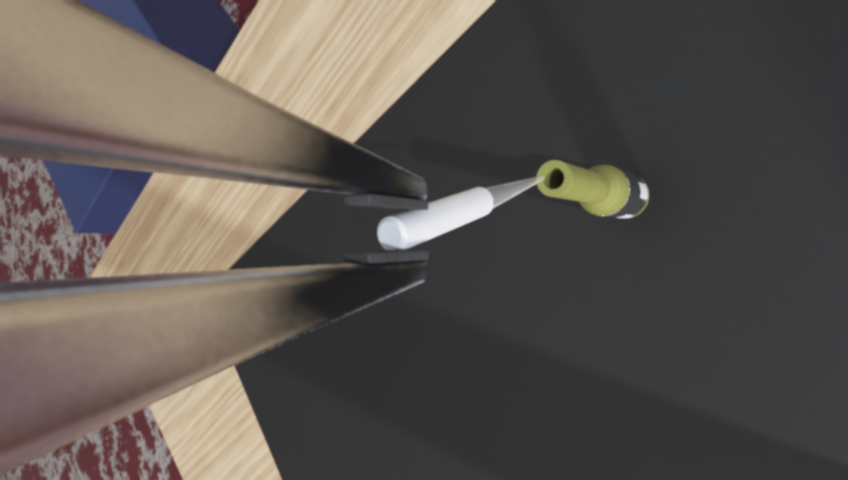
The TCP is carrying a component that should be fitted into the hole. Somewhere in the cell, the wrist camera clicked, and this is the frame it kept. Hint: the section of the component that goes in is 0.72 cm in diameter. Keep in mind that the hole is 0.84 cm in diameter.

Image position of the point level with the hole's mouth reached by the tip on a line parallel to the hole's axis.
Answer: [550, 179]
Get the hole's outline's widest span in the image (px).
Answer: 22
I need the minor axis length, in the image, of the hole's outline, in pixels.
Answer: 21
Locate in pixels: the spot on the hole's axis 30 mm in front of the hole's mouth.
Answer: [521, 170]
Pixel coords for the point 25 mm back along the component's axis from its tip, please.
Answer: [515, 188]
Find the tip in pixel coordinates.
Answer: [542, 177]
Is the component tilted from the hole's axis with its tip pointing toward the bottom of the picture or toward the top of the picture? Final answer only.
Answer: Up
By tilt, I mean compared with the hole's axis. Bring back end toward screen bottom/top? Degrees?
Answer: Toward screen top, 12°
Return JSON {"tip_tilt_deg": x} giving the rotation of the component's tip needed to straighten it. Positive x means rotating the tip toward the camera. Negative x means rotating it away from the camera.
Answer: {"tip_tilt_deg": 4}
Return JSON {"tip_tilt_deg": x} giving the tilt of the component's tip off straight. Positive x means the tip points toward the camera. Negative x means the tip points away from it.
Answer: {"tip_tilt_deg": -4}
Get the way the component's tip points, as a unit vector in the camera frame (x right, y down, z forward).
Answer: [0.53, -0.23, 0.82]
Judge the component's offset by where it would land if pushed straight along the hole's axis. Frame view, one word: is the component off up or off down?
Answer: down
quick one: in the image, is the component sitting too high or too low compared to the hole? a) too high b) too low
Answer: b
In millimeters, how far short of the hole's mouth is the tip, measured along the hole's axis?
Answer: 7.8 mm
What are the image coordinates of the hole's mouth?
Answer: [553, 178]
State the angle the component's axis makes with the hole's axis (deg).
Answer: 13
